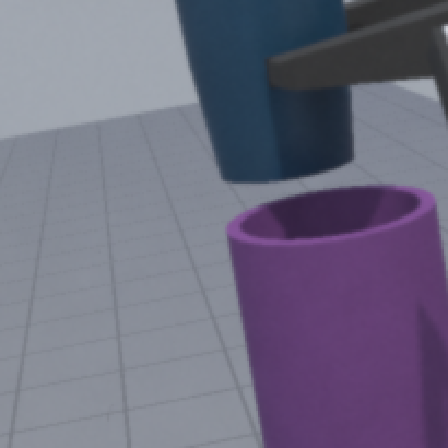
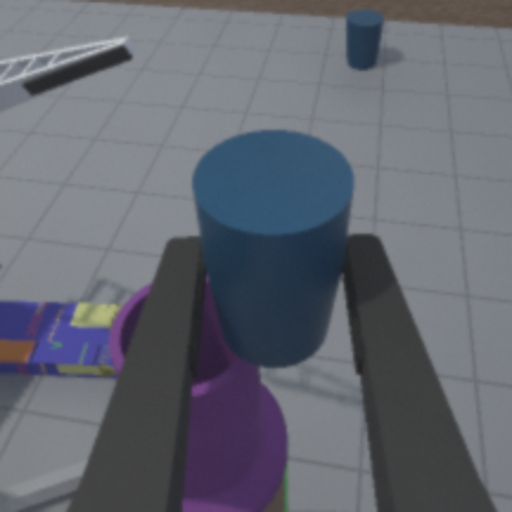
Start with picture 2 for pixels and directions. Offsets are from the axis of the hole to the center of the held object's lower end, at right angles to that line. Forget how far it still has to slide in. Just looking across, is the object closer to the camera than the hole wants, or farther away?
closer

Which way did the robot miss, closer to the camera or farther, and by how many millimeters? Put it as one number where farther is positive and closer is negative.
-3 mm

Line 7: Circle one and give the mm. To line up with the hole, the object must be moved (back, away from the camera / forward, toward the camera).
Back, away from the camera, 3 mm

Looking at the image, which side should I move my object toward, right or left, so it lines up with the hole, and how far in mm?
Left, 18 mm
